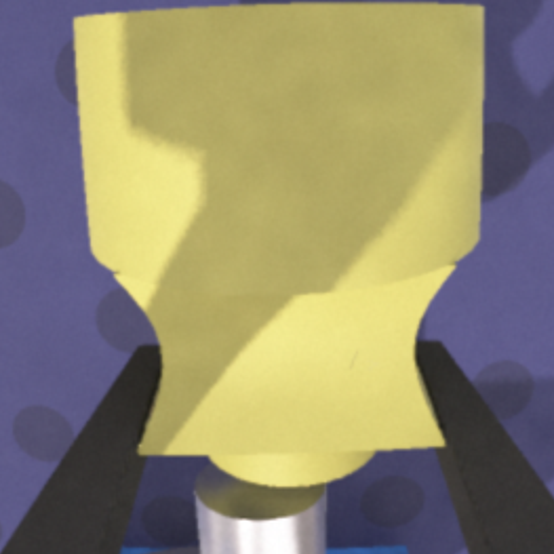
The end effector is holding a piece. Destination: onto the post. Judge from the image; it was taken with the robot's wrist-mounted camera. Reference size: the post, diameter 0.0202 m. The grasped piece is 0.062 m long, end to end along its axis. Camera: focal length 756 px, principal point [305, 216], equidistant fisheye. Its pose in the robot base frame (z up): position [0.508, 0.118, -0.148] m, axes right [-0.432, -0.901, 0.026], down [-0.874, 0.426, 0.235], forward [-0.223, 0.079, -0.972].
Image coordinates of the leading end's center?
[292, 437]
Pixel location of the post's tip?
[260, 483]
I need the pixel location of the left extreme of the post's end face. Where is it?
[195, 483]
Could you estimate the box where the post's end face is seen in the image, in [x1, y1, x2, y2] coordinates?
[194, 449, 325, 521]
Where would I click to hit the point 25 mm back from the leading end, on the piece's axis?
[286, 283]
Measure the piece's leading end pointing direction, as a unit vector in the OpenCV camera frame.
[0.02, 0.97, 0.26]
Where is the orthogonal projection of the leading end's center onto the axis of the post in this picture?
[258, 443]
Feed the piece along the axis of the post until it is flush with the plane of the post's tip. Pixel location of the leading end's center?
[292, 476]
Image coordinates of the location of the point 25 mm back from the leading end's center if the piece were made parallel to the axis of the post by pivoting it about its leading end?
[289, 281]
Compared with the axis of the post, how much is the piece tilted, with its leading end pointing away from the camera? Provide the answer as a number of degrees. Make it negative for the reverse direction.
1
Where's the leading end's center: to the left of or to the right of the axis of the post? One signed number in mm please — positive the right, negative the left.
5.0
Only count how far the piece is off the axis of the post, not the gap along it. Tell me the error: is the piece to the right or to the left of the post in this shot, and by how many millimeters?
To the right, 5.0 millimeters
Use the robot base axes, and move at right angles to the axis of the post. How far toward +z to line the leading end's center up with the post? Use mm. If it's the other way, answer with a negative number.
1.9
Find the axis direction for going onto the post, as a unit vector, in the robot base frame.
[-0.90, 0.43, 0.00]
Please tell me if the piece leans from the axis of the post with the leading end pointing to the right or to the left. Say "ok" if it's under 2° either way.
ok
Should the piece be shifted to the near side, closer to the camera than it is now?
Yes
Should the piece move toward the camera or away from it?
toward
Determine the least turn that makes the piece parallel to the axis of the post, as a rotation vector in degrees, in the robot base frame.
[1, 1, -1]
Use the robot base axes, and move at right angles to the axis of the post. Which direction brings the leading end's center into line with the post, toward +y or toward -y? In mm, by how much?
+y, 4.5 mm
